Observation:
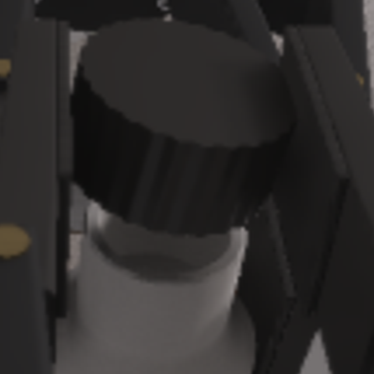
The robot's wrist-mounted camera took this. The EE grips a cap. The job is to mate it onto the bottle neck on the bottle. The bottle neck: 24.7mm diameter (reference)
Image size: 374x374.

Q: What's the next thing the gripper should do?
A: Swing the cap's back end 6° to the left, pivoting on its leading end. Move the cap 2 mm to the right and 1 mm further from the camera. Then slide it straight on.
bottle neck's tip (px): (165,225)
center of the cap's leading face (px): (165,164)
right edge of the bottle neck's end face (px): (243,238)
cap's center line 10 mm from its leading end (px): (182,106)
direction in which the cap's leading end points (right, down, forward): [-0.17, 0.79, 0.59]
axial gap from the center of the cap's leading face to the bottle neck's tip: 12 mm
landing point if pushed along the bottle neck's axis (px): (154,229)
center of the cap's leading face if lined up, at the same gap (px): (176,160)
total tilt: 7°
